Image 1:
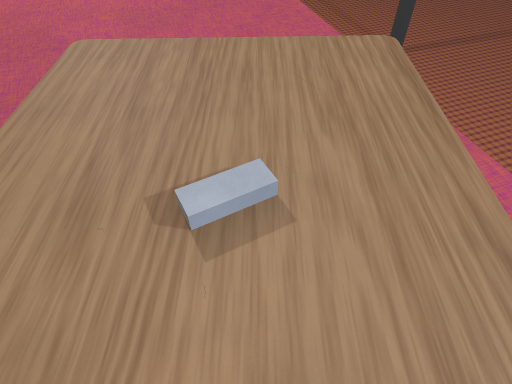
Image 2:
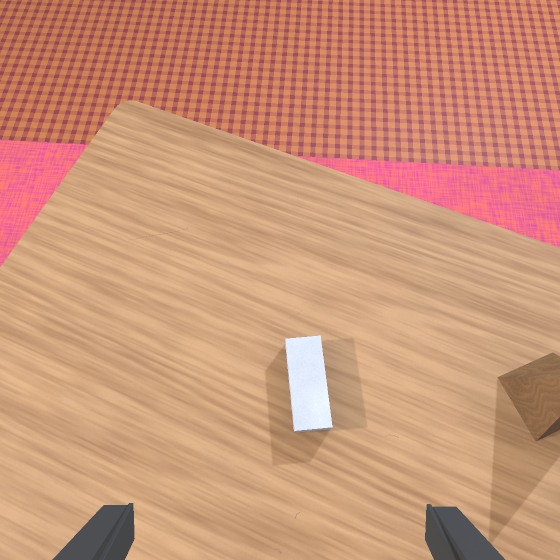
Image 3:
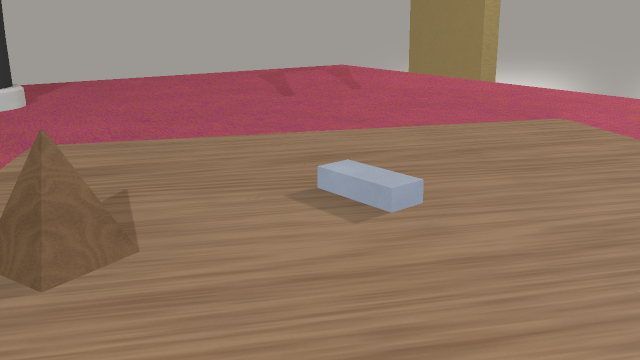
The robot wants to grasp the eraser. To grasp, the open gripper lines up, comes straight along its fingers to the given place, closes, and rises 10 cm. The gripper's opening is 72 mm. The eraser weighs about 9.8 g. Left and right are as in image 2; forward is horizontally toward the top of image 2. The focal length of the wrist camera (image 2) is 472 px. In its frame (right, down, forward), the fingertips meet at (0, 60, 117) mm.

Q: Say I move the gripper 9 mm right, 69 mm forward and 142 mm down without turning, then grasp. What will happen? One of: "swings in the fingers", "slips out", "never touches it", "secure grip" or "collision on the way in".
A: secure grip
